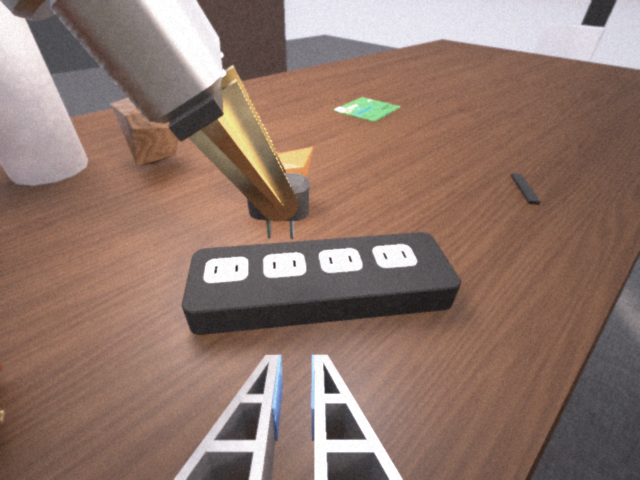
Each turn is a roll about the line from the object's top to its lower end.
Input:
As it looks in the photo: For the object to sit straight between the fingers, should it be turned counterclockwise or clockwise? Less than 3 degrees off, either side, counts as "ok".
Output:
Counterclockwise
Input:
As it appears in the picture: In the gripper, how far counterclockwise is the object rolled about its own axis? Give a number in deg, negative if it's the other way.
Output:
-14
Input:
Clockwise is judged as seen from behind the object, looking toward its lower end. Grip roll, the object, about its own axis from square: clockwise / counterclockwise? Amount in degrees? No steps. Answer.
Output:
14 degrees clockwise
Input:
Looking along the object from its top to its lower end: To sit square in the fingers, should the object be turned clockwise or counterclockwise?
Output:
Counterclockwise
